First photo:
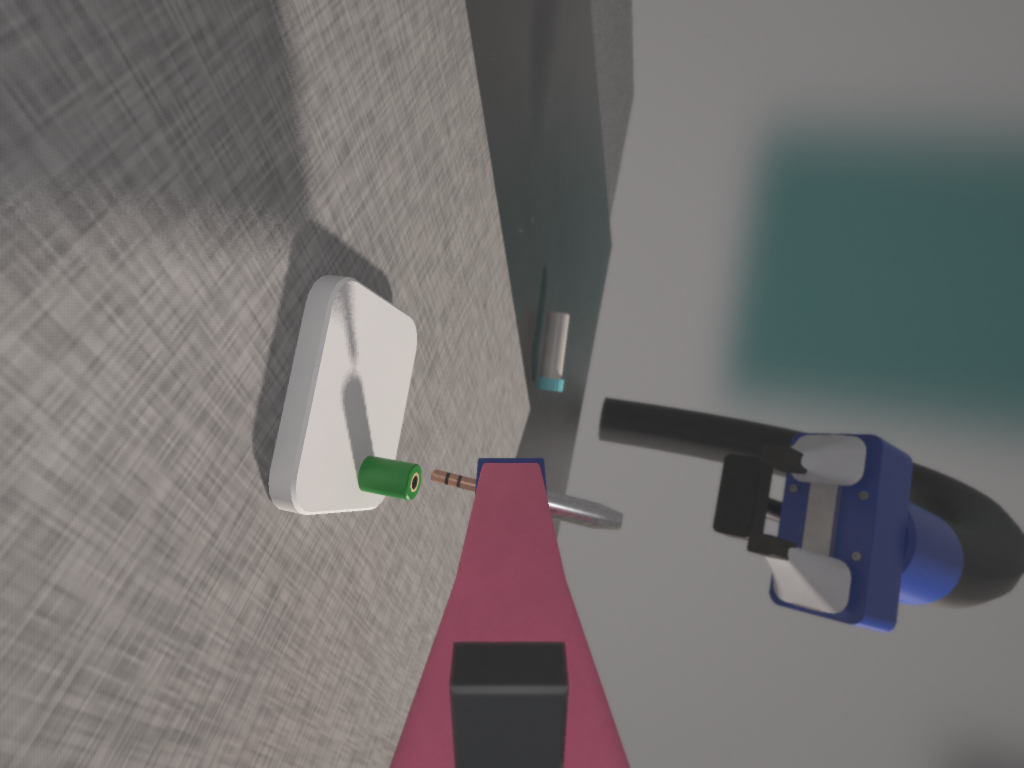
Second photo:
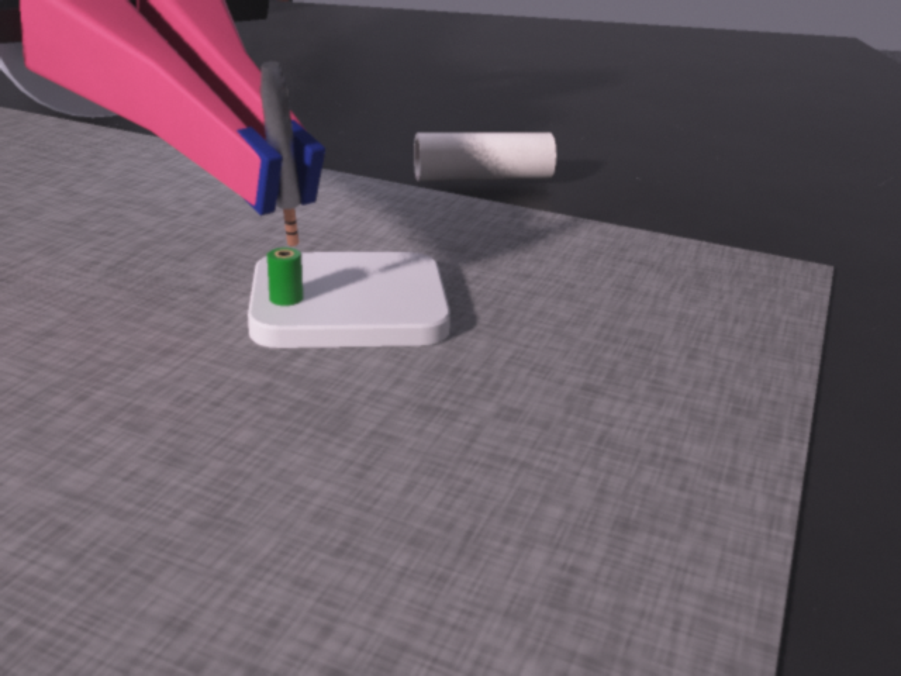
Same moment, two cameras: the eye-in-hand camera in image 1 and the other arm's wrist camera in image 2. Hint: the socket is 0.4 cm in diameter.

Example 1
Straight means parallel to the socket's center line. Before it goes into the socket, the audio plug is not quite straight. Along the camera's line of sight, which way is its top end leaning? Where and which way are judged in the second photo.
Toward the camera
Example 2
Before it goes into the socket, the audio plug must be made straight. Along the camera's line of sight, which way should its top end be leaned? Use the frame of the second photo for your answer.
Away from the camera
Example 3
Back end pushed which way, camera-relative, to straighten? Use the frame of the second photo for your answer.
Away from the camera.
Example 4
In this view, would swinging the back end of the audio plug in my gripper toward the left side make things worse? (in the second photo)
Yes
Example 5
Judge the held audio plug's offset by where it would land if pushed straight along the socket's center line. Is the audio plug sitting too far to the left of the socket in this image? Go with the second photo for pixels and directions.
No
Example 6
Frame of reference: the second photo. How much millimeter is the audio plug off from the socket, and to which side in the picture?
2.8 mm to the right
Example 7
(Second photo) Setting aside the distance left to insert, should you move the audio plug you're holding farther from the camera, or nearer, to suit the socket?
Farther
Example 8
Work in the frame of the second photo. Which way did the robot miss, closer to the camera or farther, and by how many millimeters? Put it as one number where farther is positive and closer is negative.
-2.4 mm
